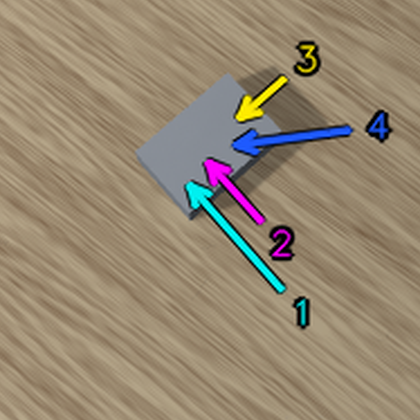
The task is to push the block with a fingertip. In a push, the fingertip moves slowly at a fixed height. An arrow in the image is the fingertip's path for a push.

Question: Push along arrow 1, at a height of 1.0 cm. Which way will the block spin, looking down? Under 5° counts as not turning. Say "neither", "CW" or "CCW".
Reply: CW
